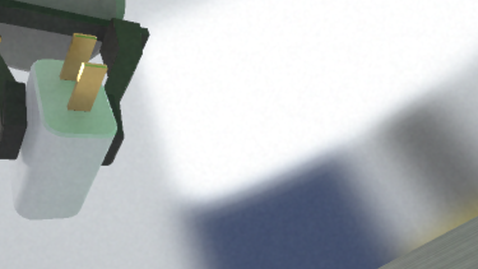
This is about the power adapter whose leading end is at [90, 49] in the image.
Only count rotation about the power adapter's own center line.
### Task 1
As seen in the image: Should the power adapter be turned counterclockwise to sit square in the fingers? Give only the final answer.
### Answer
No
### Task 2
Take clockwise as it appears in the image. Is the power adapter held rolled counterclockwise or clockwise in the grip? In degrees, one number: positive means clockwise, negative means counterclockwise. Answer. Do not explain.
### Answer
-4.5
